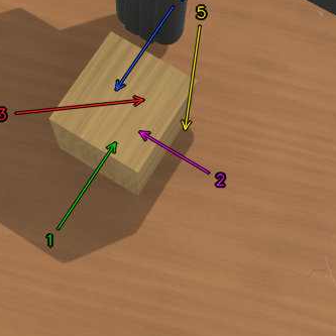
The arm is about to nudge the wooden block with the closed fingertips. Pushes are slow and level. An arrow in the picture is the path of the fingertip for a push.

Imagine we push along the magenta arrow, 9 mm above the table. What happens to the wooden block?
It slides along with almost no turn.
